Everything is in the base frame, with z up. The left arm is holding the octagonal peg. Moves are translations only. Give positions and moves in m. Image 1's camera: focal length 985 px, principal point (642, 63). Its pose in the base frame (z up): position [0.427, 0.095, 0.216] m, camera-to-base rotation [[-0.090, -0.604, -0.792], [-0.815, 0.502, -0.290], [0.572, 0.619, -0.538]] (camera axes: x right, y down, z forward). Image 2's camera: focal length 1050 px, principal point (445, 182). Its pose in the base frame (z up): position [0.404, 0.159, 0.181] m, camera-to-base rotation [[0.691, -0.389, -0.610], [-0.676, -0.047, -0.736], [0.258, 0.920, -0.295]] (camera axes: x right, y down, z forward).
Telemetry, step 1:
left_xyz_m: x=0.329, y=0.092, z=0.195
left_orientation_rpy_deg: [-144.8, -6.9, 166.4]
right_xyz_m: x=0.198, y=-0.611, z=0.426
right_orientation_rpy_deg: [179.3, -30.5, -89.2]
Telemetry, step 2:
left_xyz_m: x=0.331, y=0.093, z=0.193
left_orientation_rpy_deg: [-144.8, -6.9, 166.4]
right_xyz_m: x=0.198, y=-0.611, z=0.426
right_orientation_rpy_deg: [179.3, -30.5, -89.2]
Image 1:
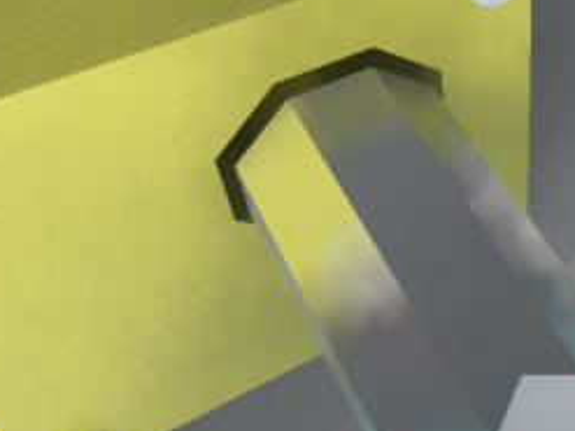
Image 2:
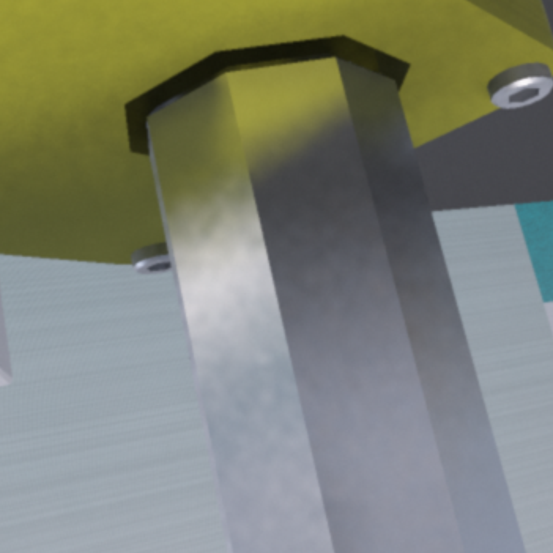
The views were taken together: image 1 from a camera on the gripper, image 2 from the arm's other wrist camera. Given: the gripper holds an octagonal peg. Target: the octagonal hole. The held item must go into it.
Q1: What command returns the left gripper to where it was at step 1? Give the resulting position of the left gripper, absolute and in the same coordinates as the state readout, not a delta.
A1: x=0.329, y=0.092, z=0.195

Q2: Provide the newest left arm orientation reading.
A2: [-144.8, -6.9, 166.4]

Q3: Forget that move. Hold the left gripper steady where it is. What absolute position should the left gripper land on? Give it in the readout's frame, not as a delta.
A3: x=0.331, y=0.093, z=0.193

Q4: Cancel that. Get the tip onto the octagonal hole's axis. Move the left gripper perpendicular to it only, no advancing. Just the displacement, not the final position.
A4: x=0.000, y=0.000, z=0.000
